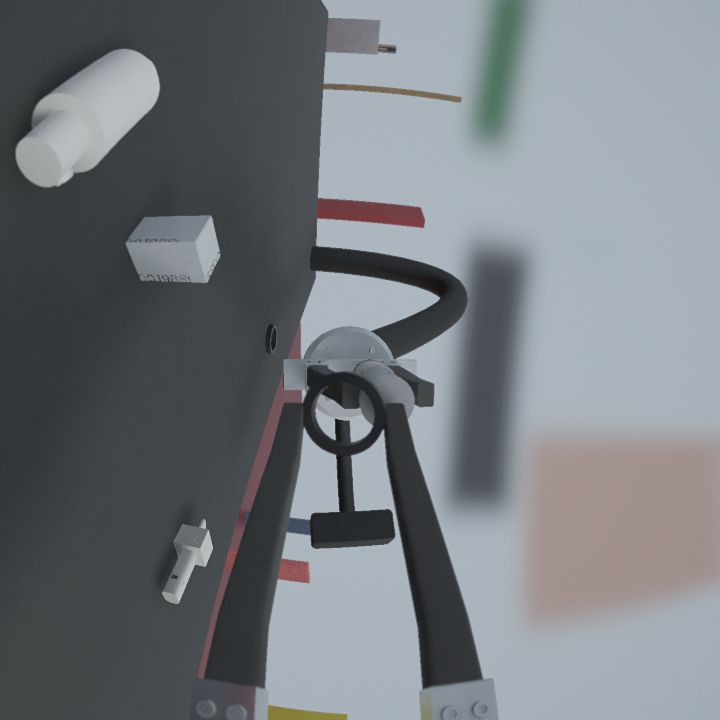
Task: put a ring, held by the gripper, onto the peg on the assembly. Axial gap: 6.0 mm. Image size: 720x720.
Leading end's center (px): [345, 412]
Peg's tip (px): [387, 402]
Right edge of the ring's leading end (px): [386, 413]
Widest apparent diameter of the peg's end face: 55 px
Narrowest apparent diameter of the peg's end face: 54 px
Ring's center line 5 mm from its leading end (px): [342, 414]
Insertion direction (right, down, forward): [-0.03, -0.04, 1.00]
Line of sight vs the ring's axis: 16 degrees
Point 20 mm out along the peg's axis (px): [392, 410]
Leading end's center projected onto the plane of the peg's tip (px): [345, 409]
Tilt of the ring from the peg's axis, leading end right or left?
Right
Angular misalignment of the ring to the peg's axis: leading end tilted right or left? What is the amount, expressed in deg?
12 degrees right
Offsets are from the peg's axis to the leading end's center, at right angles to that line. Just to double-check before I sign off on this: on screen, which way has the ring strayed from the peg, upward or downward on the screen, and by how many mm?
Downward, 3 mm
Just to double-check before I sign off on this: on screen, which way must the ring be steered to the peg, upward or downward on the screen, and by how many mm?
Upward, 3 mm
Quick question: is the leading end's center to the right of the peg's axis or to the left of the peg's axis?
Left
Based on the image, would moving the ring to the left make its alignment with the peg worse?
Yes
